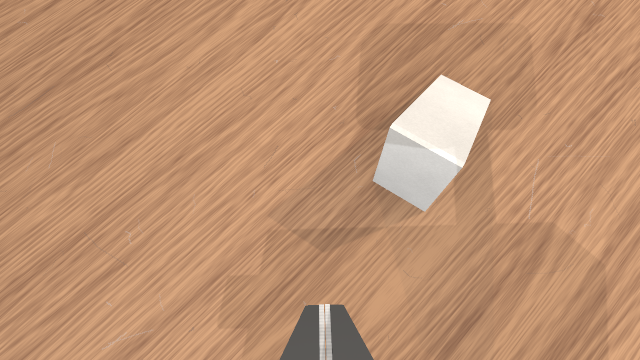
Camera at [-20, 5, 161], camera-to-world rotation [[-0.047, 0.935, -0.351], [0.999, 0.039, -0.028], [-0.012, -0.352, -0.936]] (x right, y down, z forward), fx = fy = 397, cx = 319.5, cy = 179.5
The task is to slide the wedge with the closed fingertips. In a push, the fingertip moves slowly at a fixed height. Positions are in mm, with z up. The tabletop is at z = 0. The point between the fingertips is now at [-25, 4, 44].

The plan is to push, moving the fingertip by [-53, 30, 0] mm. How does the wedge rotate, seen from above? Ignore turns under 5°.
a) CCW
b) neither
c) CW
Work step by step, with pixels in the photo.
The push goes from [324, 309] to [423, 144].
In the photo, it goes mostly up.
The center of mass is at [432, 139]. Projected to the push's height, it's at [452, 103].
The push's line passes through the center of mass.
Pushing up, through the center of mass, slides it with almost no turn.
Answer: b

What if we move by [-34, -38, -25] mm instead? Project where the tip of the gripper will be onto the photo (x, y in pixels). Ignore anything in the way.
[227, 213]

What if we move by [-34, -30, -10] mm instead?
[240, 200]

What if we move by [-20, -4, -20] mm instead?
[316, 251]

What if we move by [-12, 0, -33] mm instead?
[326, 280]

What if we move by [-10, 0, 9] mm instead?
[326, 270]

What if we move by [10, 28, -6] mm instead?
[419, 350]
